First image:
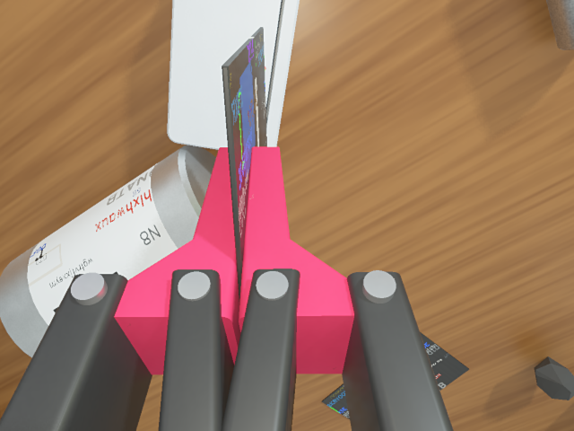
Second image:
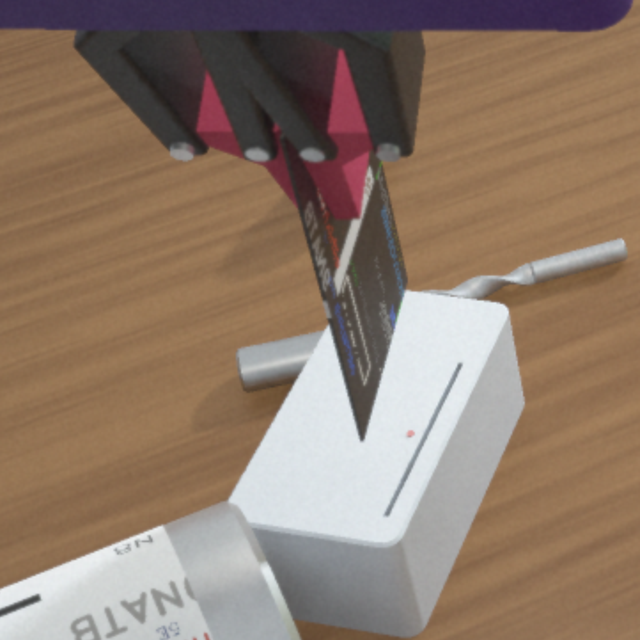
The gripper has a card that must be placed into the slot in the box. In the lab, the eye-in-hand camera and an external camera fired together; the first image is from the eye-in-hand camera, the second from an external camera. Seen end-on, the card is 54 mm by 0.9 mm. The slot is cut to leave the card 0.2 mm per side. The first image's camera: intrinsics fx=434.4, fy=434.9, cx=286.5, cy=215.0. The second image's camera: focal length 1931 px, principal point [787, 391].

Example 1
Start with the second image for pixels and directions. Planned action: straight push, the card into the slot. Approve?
Not yet. Twist the card 10° clockwise, as seen from its tail end. Shift the card 4.8 mm right and 8.6 mm farther from the camera. Then push it straight in.
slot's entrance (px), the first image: [273, 69]
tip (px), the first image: [265, 115]
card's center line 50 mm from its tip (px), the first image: [254, 168]
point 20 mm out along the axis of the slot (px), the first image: [271, 77]
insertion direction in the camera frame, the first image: [0.01, -0.44, 0.90]
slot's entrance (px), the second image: [424, 436]
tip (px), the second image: [385, 358]
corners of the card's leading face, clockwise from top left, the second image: [403, 284], [407, 284], [365, 437], [361, 437]
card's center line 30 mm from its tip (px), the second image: [362, 262]
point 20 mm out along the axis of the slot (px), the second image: [411, 379]
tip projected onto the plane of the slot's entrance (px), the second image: [410, 464]
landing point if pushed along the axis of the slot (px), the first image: [269, 95]
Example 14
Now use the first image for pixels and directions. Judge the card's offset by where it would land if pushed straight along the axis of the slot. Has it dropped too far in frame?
Yes
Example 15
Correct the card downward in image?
No
